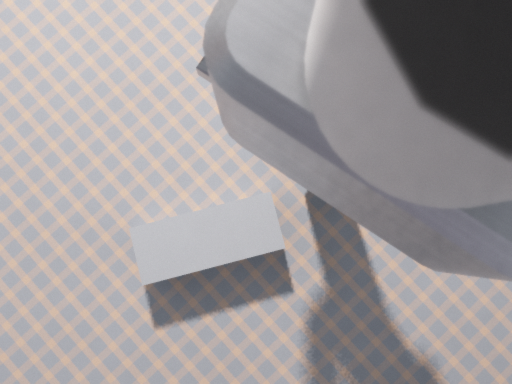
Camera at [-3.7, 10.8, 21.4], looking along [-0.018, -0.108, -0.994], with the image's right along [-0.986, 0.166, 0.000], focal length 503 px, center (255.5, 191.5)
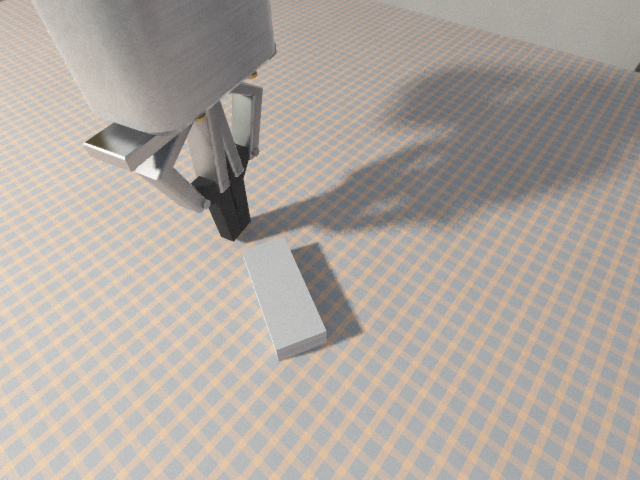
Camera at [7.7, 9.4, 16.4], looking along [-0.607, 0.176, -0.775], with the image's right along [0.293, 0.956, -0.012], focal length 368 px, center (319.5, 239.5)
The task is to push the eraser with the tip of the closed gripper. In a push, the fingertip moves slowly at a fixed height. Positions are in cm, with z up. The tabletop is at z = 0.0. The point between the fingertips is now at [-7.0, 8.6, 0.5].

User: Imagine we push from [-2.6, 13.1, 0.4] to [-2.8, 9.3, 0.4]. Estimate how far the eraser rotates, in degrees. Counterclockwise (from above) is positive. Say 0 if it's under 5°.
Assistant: 43
